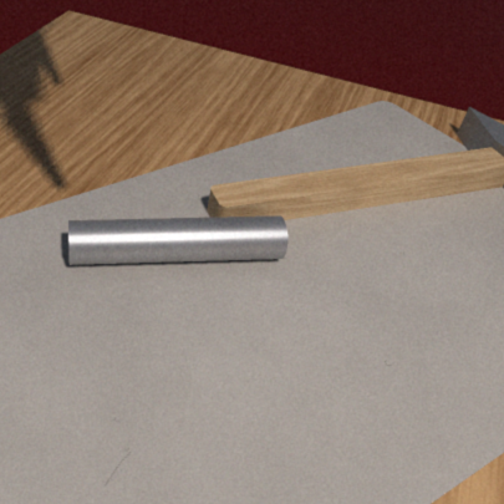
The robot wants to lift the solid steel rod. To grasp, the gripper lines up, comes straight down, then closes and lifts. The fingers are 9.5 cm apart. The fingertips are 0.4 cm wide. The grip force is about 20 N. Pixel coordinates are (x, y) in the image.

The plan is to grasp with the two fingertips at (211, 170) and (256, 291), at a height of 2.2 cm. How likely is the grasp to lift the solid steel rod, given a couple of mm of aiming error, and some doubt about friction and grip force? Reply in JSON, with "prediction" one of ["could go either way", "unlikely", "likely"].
{"prediction": "unlikely"}
